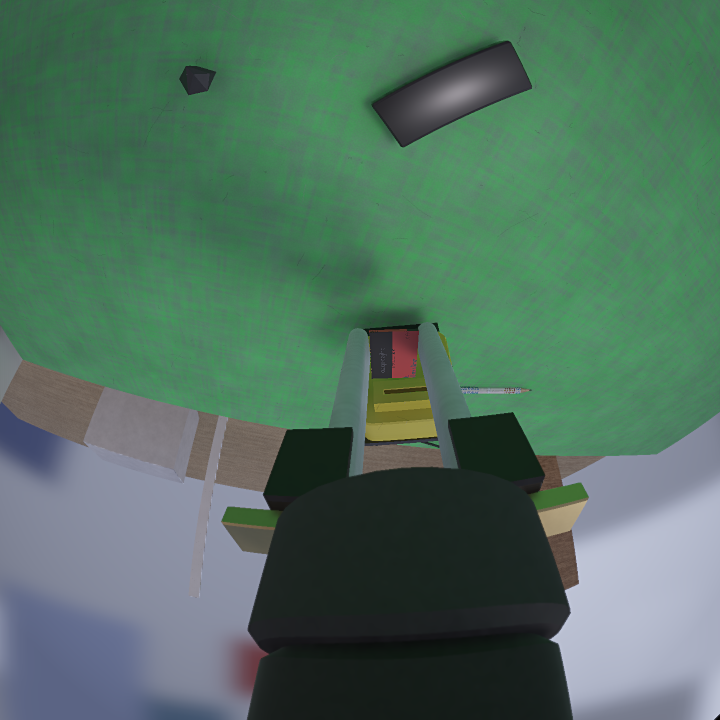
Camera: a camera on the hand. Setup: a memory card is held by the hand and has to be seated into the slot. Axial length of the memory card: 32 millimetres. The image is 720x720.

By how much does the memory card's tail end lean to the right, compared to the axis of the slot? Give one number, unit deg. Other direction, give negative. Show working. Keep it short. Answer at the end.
Leading end at (393, 376)
30 mm back along its center line: (394, 333)
If it were straight, that would be at (390, 340)
The difference has a component of 4.2 px to the right
At about 2.08 px/mm, that's 4.2 / 2.08 = 2.0 mm
Its tail end leans asin(2.0 / 30) = 4° that way, so its leading end points to the left
Answer: 4
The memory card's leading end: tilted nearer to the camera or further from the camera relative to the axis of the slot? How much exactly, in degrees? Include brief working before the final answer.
Leading end at (393, 376)
30 mm back along its center line: (394, 333)
If it were straight, that would be at (390, 340)
The difference has a component of 7.6 px further from the camera
At about 1.56 px/mm, that's 7.6 / 1.56 = 4.9 mm
Its tail end leans asin(4.9 / 30) = 9° that way, so its leading end points nearer to the camera
Answer: nearer, 9 degrees
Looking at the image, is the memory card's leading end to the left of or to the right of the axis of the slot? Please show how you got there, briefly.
Leading end at (393, 376), slot at (405, 390)
Gap along the axis ≈ 9.4 mm
Pushed straight in, it lands at (394, 386)
Its miss has a component of 11.3 px to the left
Scale that way ≈ 1.75 px/mm
Offset = 11.3 / 1.75 = 6.5 mm
Answer: left
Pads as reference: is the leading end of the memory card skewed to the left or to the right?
left
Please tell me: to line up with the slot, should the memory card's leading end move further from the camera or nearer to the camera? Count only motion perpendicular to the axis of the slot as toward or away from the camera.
nearer
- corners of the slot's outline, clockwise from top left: (384, 389), (426, 386), (427, 390), (384, 393)
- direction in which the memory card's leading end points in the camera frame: [0.07, 0.74, 0.67]
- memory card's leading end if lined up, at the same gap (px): (405, 380)
